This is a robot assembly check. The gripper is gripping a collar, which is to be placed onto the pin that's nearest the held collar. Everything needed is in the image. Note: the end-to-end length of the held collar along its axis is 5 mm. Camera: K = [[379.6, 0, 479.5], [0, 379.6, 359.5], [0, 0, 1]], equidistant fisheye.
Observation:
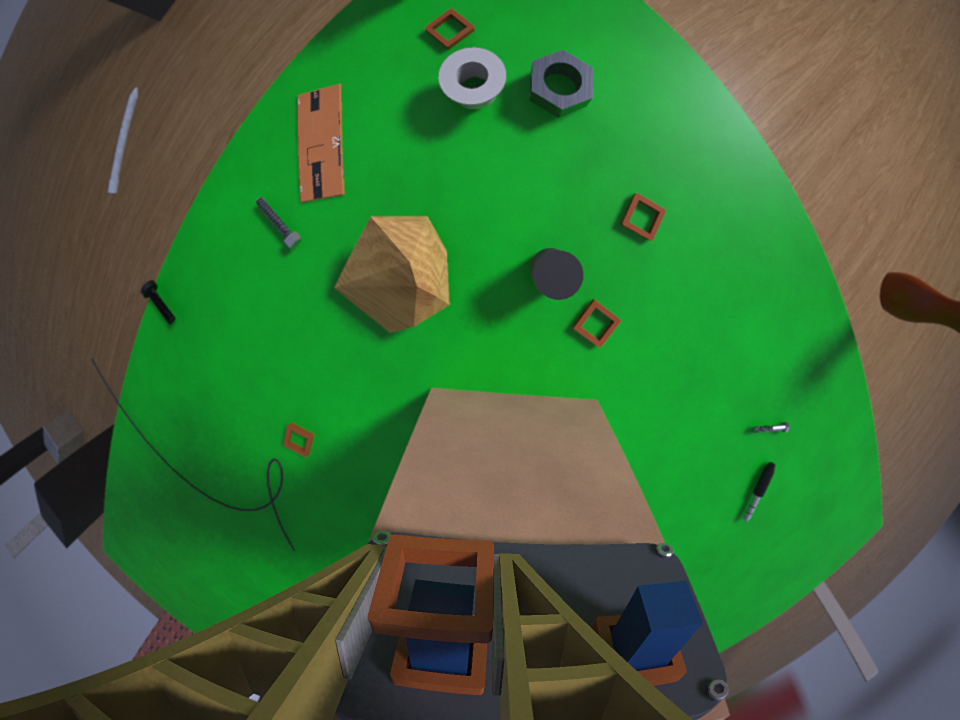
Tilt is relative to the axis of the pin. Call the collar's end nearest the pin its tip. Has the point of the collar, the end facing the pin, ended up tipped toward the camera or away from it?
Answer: Away from it
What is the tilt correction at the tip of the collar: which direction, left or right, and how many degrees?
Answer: Left, 2.5°
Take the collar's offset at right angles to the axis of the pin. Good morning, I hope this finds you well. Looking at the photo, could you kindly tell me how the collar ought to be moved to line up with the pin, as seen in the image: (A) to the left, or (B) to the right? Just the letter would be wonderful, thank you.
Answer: B
